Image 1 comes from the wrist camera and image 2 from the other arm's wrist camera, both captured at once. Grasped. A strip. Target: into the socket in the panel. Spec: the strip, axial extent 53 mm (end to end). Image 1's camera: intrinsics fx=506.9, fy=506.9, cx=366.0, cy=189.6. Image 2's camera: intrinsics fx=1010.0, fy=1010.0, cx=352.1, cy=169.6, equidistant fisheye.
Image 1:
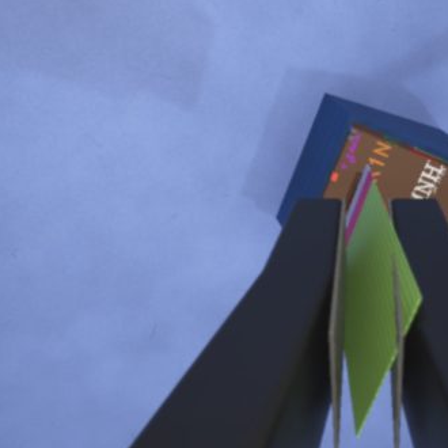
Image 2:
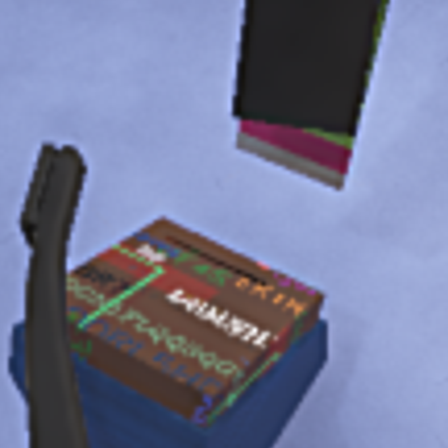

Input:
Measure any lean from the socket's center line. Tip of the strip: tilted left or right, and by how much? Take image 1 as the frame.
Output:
Left by 7.5°
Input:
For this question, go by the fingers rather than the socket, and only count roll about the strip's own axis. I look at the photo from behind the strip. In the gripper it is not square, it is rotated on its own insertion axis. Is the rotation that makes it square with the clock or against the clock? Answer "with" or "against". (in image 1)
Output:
against
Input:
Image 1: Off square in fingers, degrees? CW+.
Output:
+20.1°
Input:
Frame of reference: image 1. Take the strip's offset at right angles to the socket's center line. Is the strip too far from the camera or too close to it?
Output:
Too close to the camera, by 10.8 mm.
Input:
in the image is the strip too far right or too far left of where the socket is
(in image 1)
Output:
too far right
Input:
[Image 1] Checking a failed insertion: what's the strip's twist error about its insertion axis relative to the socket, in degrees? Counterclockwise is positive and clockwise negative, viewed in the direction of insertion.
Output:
3.0°
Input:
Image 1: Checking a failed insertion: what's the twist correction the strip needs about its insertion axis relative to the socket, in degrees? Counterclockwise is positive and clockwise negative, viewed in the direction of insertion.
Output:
-3.0°
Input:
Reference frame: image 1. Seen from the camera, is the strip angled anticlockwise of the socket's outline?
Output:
Yes
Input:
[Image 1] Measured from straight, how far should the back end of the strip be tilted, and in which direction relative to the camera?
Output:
1.6°, toward the camera
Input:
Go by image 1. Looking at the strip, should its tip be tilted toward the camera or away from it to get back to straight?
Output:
away
